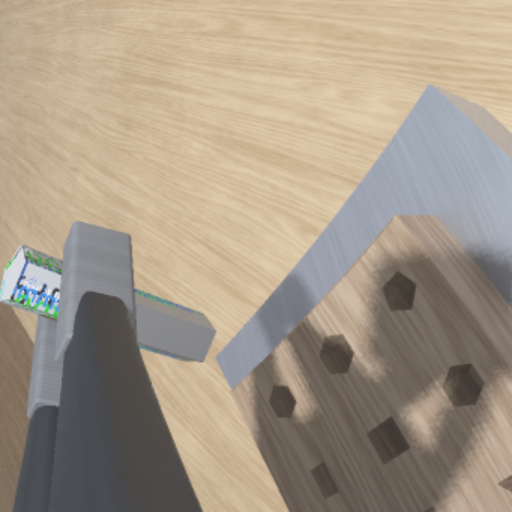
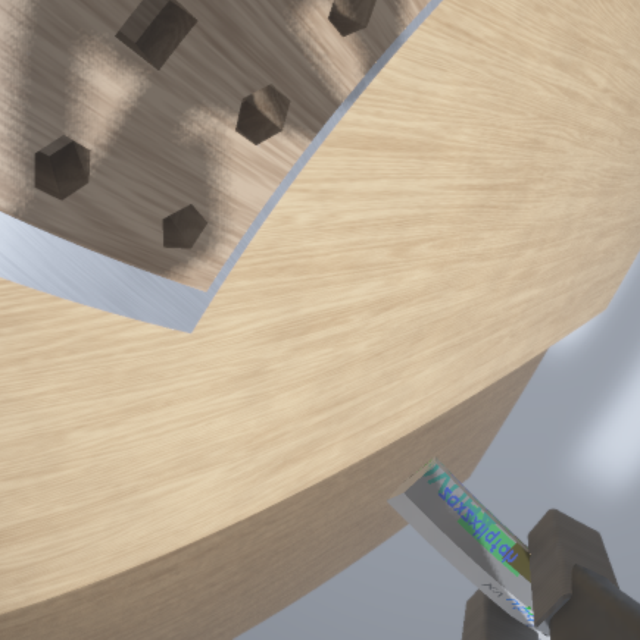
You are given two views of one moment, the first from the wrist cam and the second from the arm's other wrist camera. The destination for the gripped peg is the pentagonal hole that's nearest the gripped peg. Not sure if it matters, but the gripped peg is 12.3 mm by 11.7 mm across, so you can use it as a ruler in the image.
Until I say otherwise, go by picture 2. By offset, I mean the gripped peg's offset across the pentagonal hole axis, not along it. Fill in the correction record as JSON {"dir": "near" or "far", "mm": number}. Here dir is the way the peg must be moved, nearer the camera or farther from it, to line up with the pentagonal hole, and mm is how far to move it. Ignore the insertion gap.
{"dir": "far", "mm": 2.1}
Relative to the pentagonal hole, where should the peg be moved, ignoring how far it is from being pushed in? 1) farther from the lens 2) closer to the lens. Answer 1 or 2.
1
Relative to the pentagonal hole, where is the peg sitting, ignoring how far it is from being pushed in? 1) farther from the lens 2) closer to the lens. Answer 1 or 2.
2
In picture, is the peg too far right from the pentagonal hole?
Yes
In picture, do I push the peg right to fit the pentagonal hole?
No
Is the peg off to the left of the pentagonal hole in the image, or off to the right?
It's off to the right.
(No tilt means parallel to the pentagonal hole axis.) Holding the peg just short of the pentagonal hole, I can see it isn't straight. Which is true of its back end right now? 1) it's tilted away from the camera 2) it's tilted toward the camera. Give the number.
1
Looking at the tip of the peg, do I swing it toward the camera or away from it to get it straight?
Away
